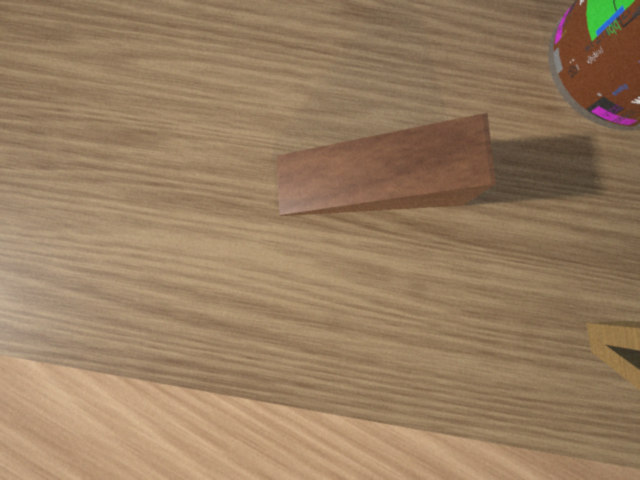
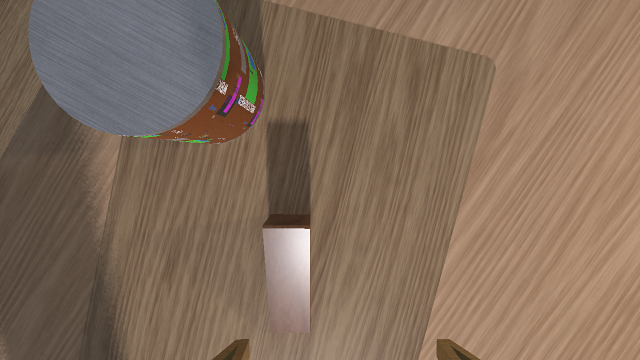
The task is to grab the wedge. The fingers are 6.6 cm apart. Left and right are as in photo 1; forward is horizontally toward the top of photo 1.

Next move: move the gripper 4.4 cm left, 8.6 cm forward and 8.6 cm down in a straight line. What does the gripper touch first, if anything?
Nothing
